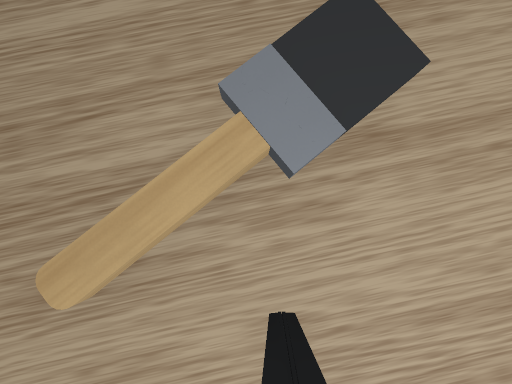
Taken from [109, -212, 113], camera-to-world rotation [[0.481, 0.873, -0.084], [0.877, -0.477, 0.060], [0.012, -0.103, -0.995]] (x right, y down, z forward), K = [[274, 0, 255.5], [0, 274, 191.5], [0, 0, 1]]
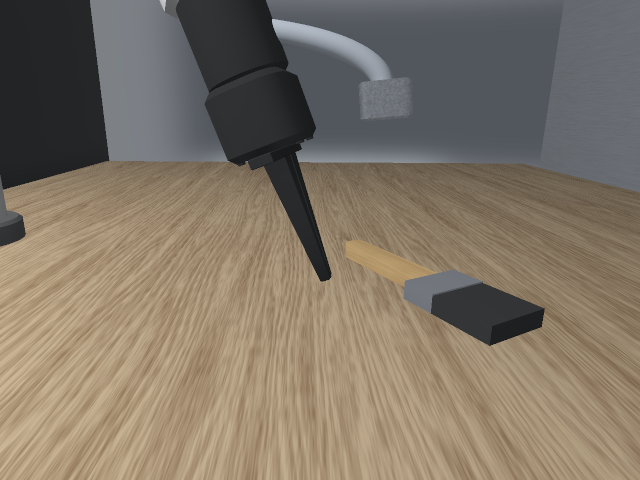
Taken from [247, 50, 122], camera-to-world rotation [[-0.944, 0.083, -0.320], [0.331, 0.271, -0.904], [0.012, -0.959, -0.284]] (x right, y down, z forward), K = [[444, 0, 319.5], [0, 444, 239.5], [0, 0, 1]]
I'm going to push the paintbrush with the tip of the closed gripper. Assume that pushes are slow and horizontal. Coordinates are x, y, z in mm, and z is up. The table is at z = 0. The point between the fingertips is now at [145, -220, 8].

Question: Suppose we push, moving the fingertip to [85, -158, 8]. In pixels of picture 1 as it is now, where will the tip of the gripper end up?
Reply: [342, 101]

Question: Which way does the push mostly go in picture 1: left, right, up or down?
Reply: up

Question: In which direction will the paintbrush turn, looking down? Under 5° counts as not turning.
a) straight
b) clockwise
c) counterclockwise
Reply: c

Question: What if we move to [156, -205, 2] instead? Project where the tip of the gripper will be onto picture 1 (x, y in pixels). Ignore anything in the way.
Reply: [326, 318]
